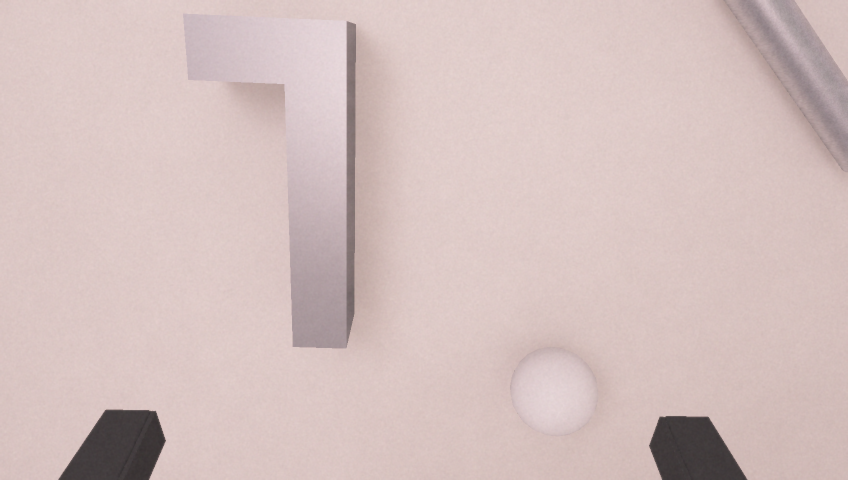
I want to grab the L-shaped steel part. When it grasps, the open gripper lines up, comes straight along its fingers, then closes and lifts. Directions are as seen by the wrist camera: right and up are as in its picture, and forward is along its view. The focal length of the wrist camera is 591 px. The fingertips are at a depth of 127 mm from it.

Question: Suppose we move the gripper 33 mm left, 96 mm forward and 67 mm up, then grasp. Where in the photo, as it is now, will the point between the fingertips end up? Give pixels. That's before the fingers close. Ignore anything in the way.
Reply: (329, 170)

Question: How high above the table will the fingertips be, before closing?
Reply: 12 mm

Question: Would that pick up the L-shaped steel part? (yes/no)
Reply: yes

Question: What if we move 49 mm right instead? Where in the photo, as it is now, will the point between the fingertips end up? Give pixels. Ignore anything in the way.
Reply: (639, 428)

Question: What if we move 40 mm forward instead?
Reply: (413, 383)

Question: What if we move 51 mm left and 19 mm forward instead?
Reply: (205, 403)

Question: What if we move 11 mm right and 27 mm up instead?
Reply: (460, 302)

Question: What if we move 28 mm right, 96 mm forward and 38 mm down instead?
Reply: (489, 447)

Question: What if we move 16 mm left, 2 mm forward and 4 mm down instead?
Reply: (338, 441)

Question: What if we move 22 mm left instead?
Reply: (309, 428)

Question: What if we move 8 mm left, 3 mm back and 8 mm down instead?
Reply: (369, 470)
